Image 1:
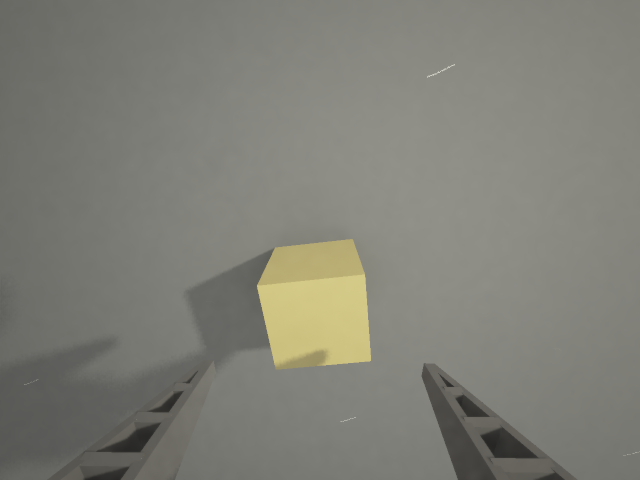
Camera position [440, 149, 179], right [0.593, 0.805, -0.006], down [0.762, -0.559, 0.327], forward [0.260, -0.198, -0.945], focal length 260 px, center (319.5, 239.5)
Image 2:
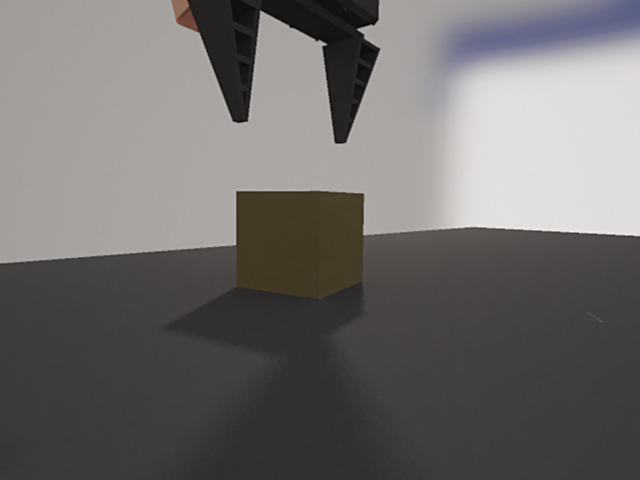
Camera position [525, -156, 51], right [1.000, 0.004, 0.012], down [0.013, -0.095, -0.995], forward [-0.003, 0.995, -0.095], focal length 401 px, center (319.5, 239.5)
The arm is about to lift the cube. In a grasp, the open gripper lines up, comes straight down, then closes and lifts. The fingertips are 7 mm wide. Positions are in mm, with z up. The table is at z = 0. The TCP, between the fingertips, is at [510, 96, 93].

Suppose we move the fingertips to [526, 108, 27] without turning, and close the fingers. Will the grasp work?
No

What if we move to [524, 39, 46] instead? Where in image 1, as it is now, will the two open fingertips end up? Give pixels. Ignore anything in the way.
[194, 365] and [329, 367]

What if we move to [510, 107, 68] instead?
[248, 319] and [422, 321]

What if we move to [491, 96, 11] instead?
[240, 258] and [366, 260]

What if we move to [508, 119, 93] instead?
[253, 337] and [471, 340]
